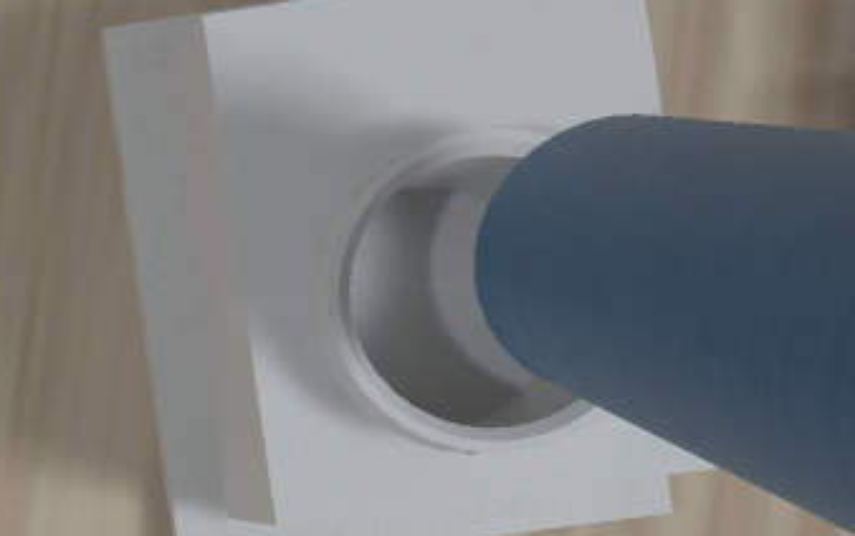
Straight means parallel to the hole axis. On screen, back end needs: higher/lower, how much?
Higher, 11°
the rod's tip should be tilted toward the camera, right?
yes
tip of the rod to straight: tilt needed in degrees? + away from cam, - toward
-4°
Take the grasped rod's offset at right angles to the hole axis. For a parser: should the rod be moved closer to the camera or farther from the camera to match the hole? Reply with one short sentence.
It should be moved closer to the camera.
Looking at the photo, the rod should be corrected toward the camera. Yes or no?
Yes
